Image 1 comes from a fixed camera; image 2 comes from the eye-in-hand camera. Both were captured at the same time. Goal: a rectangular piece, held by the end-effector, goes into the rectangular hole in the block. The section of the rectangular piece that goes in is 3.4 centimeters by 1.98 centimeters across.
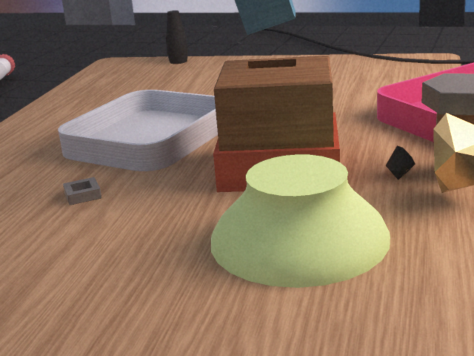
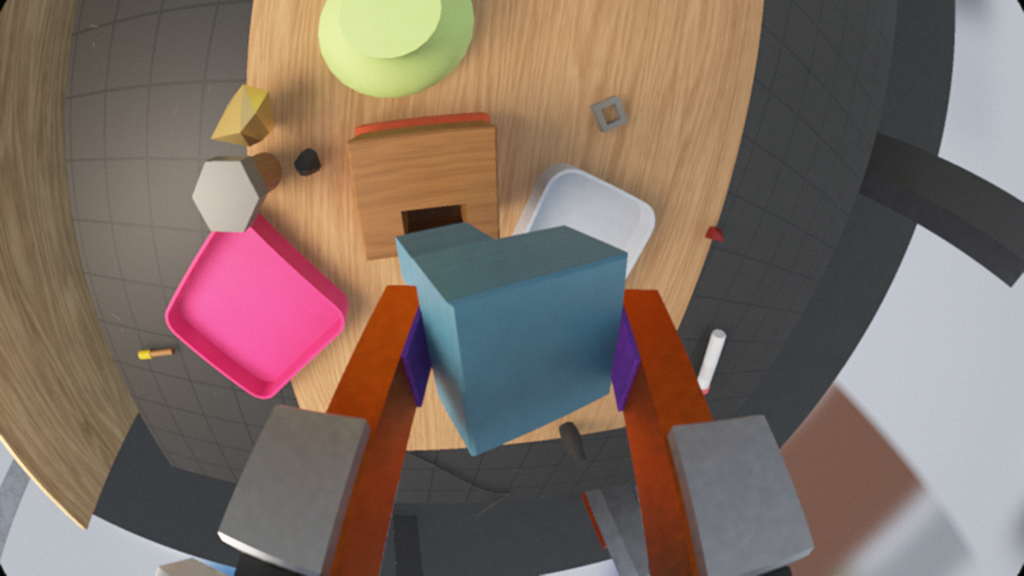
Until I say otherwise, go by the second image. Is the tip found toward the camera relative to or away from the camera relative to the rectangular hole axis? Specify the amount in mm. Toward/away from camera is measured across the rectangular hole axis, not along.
Away, 1.4 mm
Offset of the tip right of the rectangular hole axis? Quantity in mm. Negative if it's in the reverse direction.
-1.6
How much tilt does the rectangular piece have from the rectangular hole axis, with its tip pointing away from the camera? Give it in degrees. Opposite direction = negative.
5.1
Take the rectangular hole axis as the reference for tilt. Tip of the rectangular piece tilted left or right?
Left
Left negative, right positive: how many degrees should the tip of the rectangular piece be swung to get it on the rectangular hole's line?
15.7°
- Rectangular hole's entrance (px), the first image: [271, 63]
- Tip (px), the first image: [271, 22]
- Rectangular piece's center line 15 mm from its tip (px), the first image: [264, 1]
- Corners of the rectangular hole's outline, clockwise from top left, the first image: [247, 61], [296, 58], [295, 66], [245, 68]
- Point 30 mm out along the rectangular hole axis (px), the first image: [269, 20]
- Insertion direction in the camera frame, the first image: [0.07, 0.91, 0.40]
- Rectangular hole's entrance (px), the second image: [435, 225]
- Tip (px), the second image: [434, 249]
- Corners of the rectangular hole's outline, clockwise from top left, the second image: [400, 211], [466, 203], [468, 238], [406, 246]
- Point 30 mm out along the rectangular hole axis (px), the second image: [437, 247]
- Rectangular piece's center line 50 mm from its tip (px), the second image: [477, 291]
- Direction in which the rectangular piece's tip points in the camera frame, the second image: [-0.48, -0.38, 0.79]
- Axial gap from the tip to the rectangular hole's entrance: 28.3 mm
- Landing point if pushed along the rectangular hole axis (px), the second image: [432, 227]
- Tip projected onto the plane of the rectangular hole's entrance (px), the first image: [273, 63]
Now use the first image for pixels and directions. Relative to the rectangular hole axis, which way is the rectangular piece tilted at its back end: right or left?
Left
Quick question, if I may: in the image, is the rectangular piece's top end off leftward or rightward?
It is off 16.1° leftward.
